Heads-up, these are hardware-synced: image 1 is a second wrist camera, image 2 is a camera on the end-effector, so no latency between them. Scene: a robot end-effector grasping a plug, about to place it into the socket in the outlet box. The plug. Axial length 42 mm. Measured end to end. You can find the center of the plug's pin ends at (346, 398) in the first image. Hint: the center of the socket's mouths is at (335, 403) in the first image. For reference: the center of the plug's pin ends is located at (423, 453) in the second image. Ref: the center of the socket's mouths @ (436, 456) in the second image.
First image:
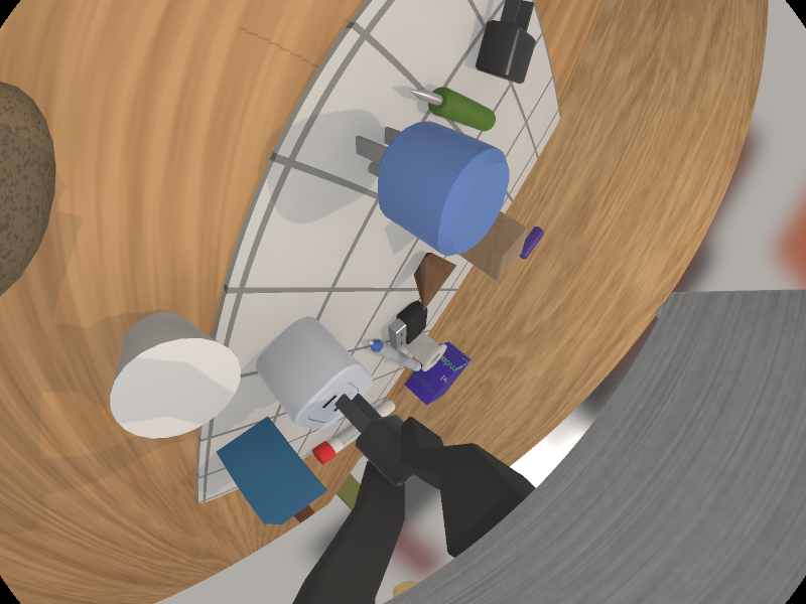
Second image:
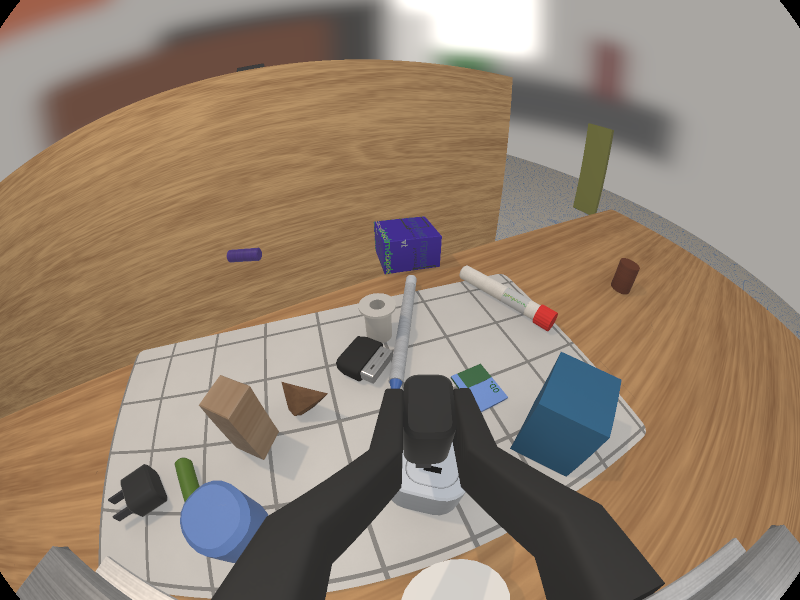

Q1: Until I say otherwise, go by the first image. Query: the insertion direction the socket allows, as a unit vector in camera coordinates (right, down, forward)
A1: [-0.70, -0.58, 0.40]
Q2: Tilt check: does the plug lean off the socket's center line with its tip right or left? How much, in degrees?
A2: 0°
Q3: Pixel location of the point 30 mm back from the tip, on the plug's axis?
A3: (395, 448)
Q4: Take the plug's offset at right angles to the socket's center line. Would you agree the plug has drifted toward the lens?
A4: Yes
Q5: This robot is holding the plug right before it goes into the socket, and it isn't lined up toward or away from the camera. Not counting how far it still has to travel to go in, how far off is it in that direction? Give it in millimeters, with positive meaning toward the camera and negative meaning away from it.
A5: +2 mm
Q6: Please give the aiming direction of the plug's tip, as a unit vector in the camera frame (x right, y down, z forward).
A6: [-0.70, -0.58, 0.41]
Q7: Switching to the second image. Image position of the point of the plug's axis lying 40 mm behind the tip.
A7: (429, 406)
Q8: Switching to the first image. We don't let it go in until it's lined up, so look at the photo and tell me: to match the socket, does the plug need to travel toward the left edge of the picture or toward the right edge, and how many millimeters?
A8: Toward the left edge, 6 mm
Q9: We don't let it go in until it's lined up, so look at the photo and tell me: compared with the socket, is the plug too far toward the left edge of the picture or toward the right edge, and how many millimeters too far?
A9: Toward the right edge, 6 mm
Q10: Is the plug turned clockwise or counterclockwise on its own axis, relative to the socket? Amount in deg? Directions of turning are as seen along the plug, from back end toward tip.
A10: counterclockwise, 15°
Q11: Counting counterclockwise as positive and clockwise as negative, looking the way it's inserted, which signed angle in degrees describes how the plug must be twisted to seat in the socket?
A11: -15°
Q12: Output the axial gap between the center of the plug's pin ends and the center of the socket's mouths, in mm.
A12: 2 mm
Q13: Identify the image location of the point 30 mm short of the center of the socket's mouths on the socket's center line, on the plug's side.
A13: (382, 454)
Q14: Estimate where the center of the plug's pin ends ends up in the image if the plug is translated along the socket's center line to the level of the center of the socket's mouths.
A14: (343, 394)
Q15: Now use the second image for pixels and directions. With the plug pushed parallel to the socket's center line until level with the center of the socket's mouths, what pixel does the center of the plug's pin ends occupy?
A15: (422, 455)
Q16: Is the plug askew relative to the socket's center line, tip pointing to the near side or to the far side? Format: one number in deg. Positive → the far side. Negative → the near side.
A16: 1
